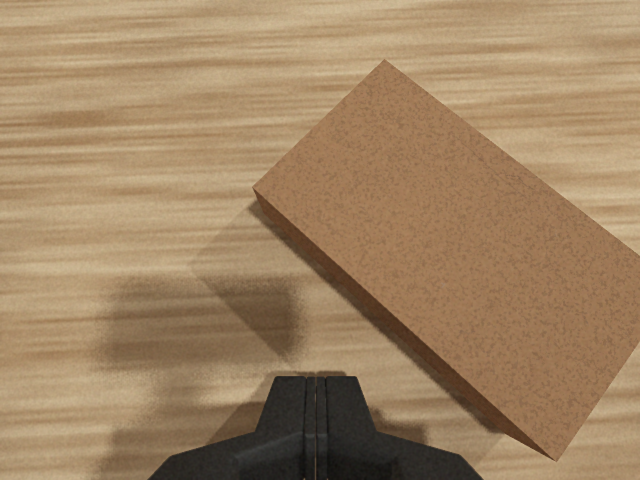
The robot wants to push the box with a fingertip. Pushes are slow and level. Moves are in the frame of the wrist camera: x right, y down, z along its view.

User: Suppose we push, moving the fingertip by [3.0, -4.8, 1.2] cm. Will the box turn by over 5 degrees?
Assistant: Yes.
